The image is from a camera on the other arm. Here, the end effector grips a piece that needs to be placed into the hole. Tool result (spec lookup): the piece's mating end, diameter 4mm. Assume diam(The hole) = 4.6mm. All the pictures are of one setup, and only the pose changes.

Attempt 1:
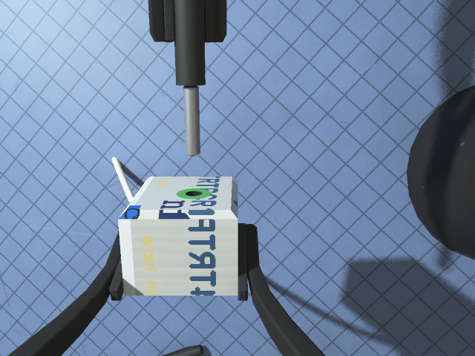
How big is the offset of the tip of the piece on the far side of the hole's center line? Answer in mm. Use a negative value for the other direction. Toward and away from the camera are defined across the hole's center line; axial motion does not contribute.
0

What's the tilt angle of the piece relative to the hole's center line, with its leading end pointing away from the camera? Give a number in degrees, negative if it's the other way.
0
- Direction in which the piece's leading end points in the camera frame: [0.00, 0.96, 0.27]

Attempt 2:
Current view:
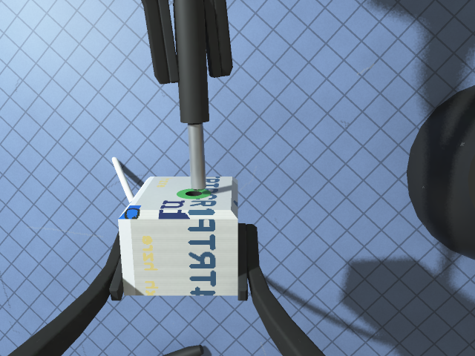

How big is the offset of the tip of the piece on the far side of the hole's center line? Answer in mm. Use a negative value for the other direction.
-1

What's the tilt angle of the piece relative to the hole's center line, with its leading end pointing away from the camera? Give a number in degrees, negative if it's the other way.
-1
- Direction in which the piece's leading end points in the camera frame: [0.03, 0.97, 0.26]

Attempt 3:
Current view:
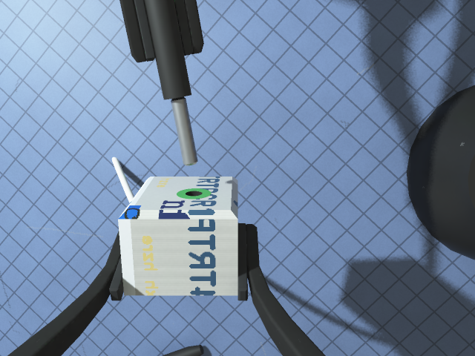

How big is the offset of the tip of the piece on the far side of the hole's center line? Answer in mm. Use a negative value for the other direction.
+3

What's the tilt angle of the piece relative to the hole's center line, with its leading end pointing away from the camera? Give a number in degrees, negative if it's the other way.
-4
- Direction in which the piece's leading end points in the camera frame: [0.17, 0.96, 0.22]

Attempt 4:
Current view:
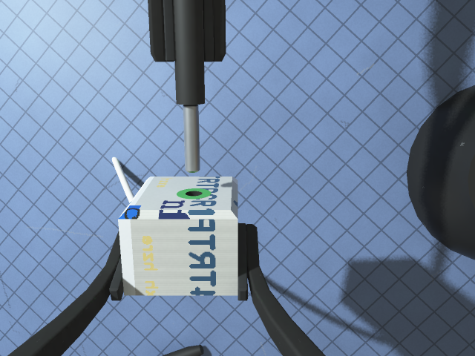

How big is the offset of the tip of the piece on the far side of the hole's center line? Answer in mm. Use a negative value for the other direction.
+1

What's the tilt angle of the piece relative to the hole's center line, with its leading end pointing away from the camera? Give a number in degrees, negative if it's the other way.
0
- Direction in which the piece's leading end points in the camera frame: [0.00, 0.96, 0.27]

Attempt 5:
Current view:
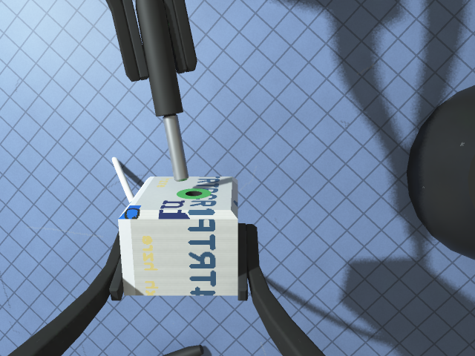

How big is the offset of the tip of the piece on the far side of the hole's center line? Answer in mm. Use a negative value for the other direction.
+3

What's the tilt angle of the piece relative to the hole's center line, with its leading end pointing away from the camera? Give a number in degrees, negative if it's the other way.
-10
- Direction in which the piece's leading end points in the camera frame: [0.16, 0.98, 0.12]

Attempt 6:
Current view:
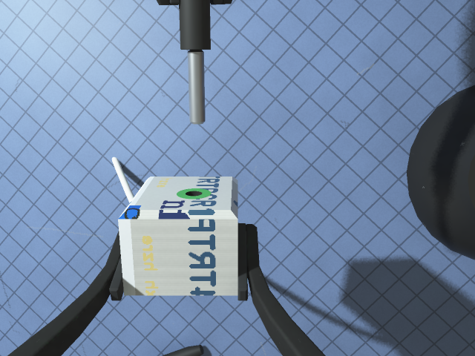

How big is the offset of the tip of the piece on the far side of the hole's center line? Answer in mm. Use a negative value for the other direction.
-1

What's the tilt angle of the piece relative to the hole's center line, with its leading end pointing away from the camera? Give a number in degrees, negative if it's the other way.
0
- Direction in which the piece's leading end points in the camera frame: [0.00, 0.96, 0.27]

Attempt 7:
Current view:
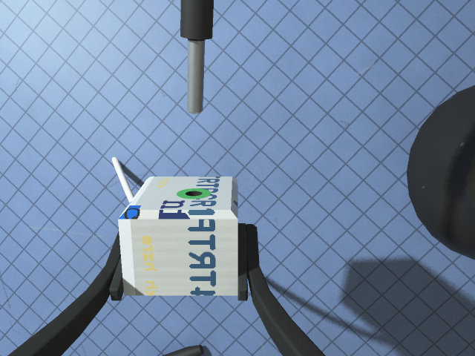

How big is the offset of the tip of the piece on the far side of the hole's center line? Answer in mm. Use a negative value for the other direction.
-3

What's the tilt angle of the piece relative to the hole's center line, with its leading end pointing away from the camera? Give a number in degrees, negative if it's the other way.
+11
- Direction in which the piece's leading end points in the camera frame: [-0.07, 0.89, 0.44]

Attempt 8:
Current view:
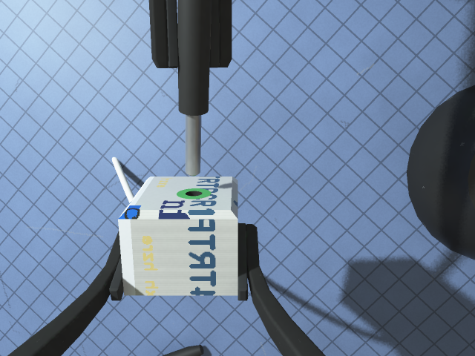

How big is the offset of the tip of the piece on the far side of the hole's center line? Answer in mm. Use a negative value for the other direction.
+1

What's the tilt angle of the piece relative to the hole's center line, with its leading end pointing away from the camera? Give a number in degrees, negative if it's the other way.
+15
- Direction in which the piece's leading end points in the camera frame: [-0.06, 0.86, 0.51]
